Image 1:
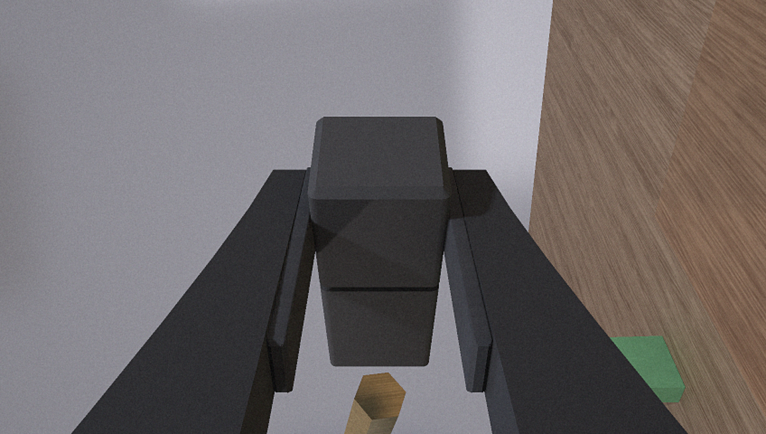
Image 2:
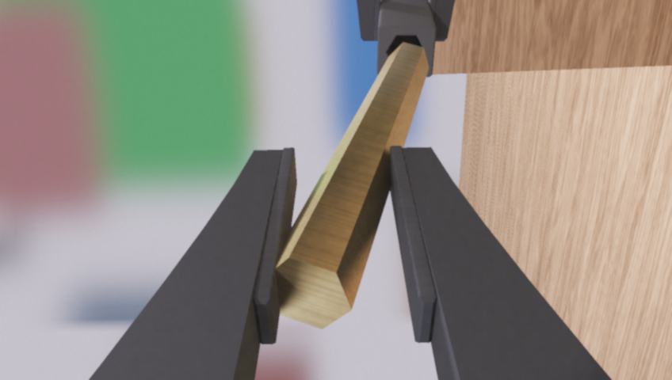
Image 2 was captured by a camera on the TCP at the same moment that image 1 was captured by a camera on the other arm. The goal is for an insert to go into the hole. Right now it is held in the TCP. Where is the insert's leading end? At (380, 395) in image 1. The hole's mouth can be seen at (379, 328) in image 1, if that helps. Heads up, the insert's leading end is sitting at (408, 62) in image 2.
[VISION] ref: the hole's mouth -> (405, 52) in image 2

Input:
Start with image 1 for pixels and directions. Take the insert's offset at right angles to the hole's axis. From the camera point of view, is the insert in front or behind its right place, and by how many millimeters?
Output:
In front, 3.1 mm

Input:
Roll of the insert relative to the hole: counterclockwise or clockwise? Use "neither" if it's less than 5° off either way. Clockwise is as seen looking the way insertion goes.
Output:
Clockwise

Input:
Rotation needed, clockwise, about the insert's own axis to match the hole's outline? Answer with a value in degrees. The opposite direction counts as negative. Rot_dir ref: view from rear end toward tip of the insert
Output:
-12
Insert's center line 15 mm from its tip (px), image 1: (368, 427)
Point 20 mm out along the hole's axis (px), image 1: (379, 383)
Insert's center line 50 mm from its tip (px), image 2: (365, 160)
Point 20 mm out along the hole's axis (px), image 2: (407, 77)
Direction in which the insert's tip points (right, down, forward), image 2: [0.26, -0.51, 0.82]
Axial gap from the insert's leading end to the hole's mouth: 18.3 mm
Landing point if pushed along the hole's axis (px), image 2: (406, 41)
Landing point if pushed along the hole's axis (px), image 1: (380, 345)

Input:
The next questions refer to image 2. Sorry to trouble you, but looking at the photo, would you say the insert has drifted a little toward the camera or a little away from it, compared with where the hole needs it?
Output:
toward
